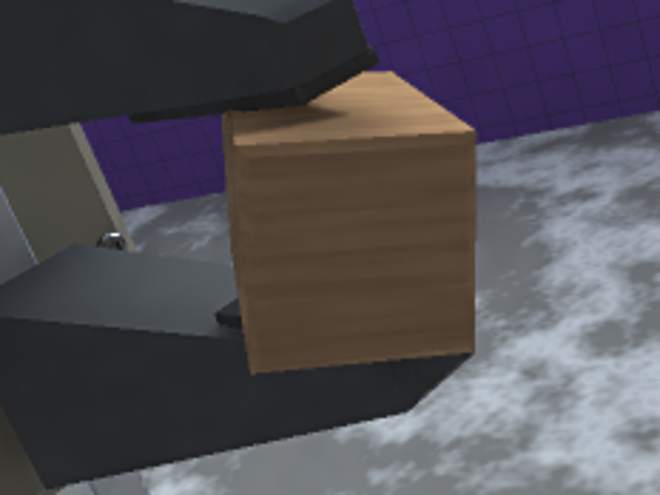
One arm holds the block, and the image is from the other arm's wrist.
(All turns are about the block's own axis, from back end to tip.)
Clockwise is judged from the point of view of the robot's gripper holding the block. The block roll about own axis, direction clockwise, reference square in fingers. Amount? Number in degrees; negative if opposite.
-18

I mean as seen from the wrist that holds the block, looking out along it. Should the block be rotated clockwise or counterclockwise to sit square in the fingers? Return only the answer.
Clockwise
